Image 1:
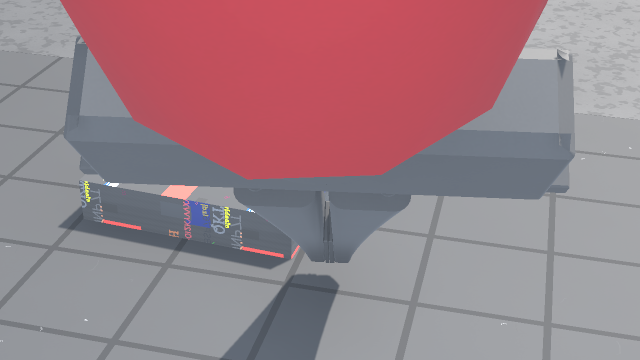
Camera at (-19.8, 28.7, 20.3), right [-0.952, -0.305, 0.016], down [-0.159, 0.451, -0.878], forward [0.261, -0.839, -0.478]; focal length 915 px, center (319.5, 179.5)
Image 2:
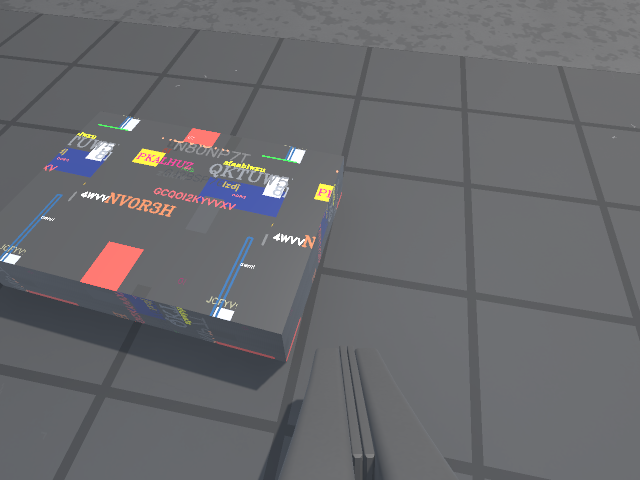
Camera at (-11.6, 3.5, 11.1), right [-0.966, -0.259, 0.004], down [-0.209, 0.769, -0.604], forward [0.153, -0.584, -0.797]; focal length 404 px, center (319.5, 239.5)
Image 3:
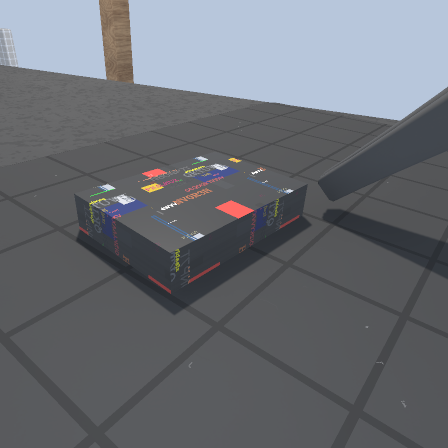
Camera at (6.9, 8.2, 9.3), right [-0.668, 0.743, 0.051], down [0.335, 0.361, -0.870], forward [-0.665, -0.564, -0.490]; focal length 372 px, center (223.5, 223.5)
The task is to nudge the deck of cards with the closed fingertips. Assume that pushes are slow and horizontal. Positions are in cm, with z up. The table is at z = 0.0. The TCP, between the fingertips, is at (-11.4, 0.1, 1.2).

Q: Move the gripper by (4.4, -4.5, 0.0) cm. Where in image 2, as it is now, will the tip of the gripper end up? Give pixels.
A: (246, 206)

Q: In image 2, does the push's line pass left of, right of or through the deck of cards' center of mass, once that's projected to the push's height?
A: Right of it

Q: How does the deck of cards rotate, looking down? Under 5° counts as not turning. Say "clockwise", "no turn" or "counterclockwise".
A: counterclockwise

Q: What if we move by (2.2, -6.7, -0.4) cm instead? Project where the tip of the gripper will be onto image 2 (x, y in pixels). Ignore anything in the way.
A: (328, 180)

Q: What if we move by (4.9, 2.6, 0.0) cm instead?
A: (109, 430)

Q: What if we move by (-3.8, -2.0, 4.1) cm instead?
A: (589, 244)
